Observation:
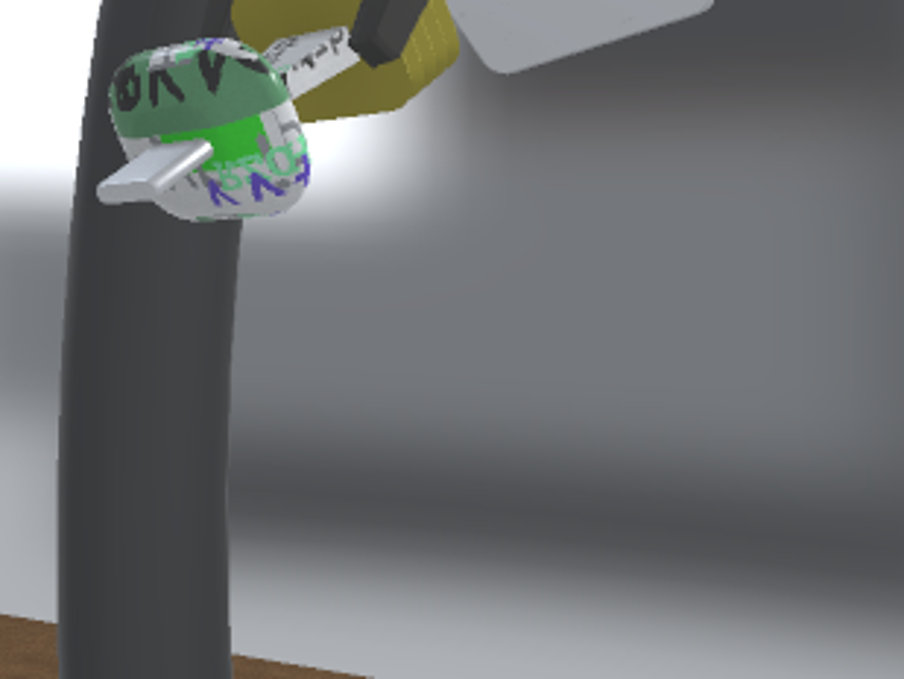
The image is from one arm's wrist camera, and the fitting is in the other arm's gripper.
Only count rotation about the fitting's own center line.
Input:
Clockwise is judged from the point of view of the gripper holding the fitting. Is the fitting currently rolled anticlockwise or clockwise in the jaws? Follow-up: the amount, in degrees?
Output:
anticlockwise, 5 degrees
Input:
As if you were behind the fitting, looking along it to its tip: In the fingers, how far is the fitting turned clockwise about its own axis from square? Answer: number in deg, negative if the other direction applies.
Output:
-5
